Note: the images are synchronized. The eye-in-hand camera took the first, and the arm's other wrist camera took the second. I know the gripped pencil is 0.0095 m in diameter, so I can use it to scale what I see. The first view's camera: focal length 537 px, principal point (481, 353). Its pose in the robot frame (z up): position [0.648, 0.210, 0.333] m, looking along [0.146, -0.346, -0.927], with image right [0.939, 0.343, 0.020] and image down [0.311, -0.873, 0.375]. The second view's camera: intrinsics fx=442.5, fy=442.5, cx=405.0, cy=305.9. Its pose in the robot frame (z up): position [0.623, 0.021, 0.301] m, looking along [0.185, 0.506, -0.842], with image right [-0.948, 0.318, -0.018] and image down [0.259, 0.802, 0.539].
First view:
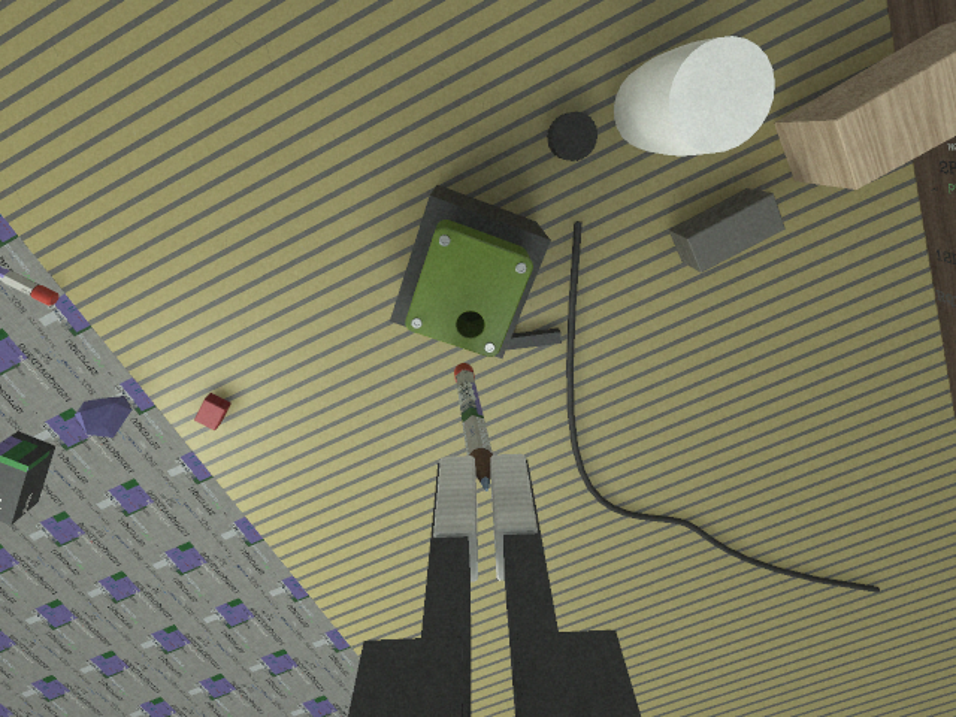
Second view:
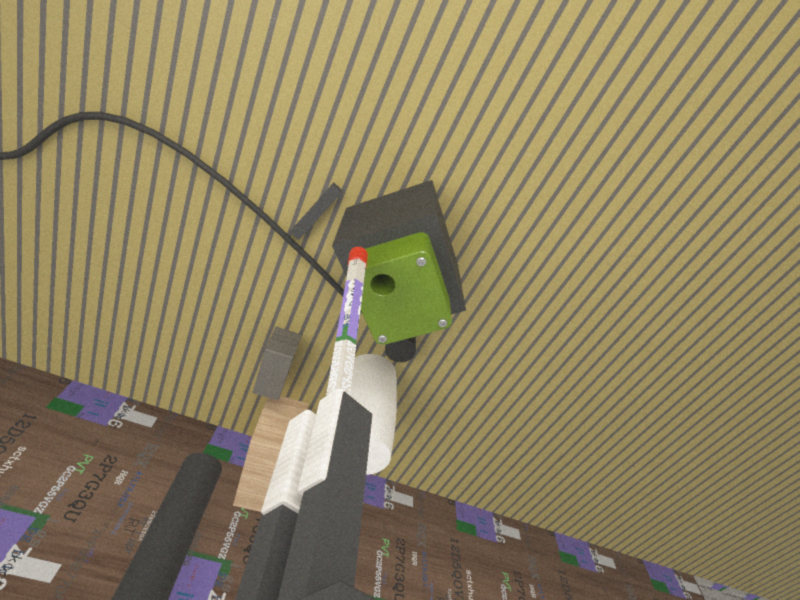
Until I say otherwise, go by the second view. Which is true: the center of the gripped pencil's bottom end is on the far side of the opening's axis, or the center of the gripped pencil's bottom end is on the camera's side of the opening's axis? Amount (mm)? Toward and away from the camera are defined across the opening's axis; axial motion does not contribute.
Camera's side, 17.8 mm

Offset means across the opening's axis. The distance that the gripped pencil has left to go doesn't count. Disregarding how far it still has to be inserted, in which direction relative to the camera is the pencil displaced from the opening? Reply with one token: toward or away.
toward

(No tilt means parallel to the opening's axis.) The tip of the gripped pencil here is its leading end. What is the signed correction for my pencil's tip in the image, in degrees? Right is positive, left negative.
2°

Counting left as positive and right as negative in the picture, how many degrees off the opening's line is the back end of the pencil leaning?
-2°

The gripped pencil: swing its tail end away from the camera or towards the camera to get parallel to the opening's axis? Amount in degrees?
Towards, 7°

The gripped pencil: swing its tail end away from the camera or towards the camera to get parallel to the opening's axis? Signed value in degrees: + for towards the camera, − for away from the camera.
7
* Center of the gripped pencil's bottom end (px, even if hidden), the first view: (463, 371)
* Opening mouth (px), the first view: (470, 324)
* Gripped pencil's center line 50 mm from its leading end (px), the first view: (470, 408)
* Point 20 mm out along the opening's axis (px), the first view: (470, 339)
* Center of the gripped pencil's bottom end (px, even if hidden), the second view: (358, 253)
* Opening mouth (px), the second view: (382, 285)
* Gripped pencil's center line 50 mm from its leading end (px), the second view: (349, 317)
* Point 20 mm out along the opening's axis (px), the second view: (380, 304)
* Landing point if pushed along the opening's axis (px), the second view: (359, 251)
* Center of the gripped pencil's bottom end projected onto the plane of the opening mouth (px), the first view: (463, 369)
